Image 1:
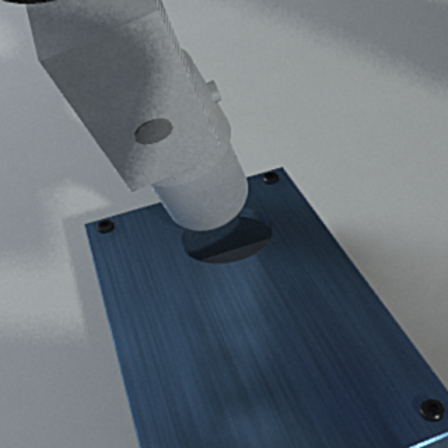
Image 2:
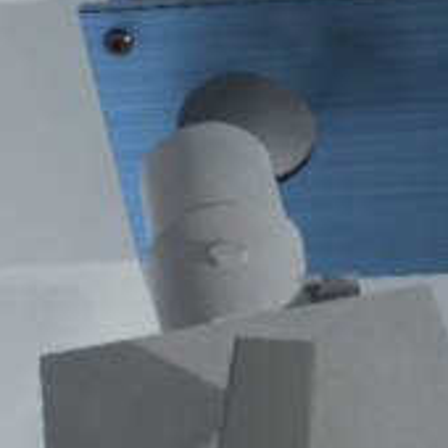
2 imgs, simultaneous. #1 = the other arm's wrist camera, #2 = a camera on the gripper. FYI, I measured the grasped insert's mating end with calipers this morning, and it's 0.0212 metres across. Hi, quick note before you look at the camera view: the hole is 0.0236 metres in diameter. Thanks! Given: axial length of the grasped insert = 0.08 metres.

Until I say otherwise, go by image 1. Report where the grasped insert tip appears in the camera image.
(208, 197)
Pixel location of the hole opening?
(226, 234)
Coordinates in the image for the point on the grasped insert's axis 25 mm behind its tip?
(169, 125)
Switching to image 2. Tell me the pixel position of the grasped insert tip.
(204, 168)
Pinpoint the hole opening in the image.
(246, 133)
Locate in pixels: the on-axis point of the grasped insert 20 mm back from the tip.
(224, 261)
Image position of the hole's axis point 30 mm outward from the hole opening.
(227, 244)
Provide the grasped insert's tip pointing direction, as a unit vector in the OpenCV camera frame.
[-0.25, -0.73, 0.64]
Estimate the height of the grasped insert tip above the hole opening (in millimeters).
8
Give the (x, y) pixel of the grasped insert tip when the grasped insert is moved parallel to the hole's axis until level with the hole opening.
(209, 142)
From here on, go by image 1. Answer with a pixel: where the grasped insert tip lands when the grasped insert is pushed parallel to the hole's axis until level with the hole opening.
(214, 222)
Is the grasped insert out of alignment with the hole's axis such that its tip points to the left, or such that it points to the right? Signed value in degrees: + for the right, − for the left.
10
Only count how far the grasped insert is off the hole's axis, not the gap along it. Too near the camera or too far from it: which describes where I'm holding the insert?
Too far from it.
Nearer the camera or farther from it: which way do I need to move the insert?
Nearer the camera.
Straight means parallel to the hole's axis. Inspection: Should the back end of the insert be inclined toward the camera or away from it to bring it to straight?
The back end should be inclined 16° away from the camera.
